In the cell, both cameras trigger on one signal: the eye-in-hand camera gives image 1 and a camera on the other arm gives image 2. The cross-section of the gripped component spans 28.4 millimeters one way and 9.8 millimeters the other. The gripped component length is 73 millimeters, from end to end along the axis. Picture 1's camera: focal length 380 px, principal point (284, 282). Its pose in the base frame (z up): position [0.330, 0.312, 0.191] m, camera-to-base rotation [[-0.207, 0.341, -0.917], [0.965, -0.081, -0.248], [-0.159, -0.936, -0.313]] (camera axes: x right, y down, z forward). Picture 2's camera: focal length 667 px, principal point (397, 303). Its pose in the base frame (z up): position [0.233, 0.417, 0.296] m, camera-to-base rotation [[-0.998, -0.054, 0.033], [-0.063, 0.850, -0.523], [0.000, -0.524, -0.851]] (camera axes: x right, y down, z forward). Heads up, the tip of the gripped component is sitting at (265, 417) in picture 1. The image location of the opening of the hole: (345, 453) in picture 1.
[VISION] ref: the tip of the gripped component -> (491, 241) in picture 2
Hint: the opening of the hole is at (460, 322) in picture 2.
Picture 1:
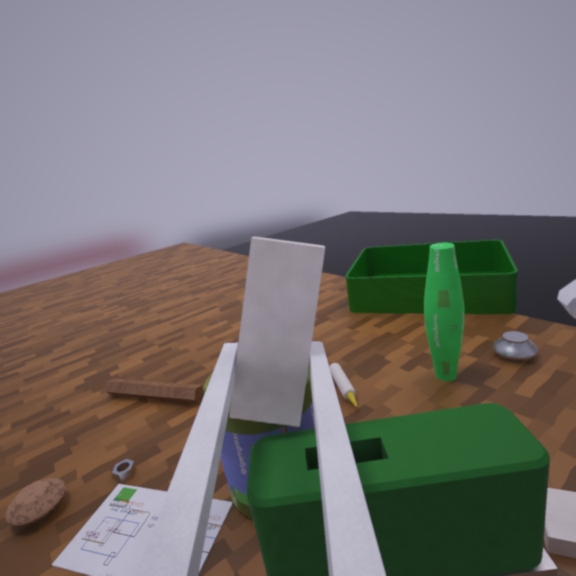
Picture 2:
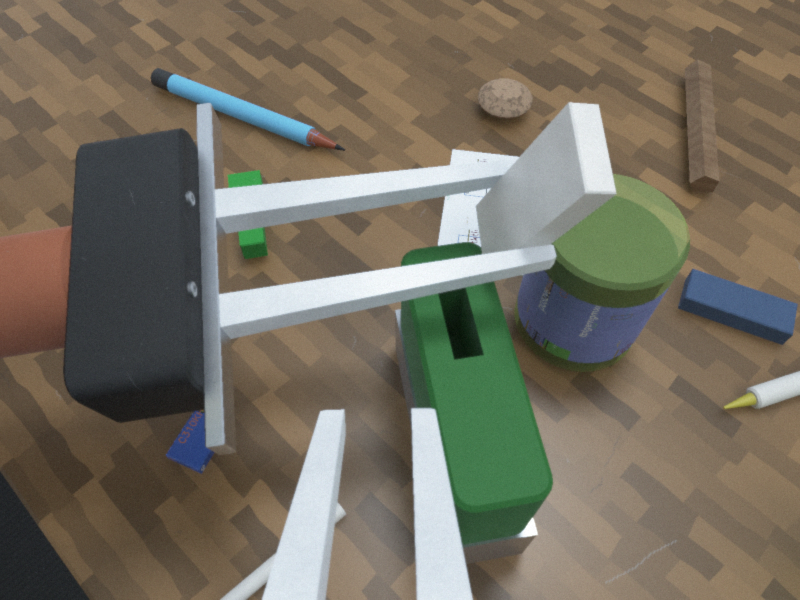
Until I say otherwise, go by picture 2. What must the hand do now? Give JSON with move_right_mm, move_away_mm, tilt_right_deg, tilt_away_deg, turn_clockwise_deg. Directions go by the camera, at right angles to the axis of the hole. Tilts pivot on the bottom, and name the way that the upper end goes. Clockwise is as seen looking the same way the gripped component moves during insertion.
{"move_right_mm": -6.1, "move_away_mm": -34.0, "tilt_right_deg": -18, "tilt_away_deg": 11, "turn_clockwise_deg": -2}
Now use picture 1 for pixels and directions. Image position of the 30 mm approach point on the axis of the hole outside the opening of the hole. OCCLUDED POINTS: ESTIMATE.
(335, 384)
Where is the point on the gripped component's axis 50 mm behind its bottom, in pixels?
(280, 298)
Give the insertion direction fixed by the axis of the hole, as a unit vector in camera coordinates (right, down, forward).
[0.16, 0.94, 0.31]
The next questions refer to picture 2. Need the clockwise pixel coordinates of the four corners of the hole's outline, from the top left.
(437, 290), (465, 286), (484, 355), (454, 359)
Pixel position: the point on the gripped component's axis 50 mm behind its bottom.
(554, 182)
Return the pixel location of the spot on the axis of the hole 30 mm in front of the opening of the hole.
(467, 276)
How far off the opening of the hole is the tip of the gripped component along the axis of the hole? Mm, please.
7 mm
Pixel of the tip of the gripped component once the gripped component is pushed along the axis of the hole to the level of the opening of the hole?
(489, 251)
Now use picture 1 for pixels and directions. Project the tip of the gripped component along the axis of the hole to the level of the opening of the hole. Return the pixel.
(267, 430)
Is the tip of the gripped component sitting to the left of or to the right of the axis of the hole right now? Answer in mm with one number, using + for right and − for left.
-28
